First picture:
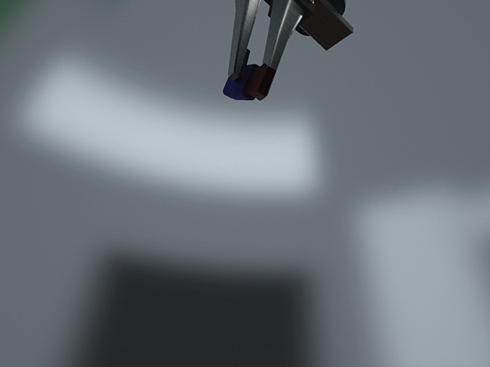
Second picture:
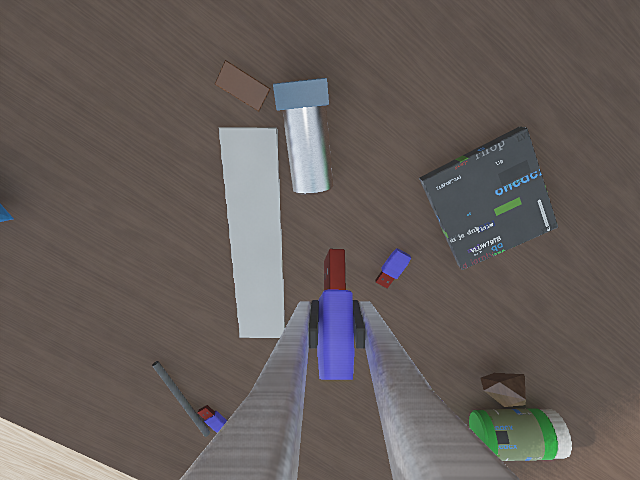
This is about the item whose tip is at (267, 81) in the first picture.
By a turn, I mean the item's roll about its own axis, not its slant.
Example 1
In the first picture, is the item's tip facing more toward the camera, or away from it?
Toward

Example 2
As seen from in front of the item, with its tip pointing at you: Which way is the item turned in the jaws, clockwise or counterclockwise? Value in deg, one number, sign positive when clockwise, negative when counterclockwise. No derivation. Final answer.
-8
